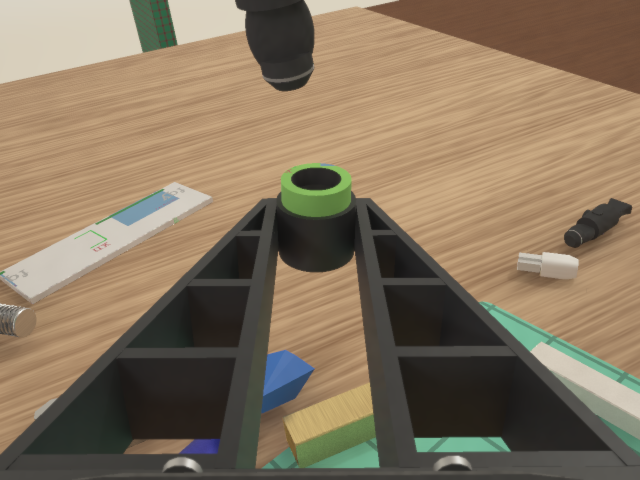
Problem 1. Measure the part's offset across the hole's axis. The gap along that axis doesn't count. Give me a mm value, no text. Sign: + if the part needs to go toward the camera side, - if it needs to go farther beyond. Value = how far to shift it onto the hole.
4.5
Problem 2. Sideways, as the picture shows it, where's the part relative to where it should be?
Too far left
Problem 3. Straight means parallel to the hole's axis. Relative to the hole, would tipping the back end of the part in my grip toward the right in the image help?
Yes
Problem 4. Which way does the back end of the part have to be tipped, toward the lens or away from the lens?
Away from the lens
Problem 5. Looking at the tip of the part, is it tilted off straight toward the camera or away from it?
Away
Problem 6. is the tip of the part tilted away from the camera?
yes
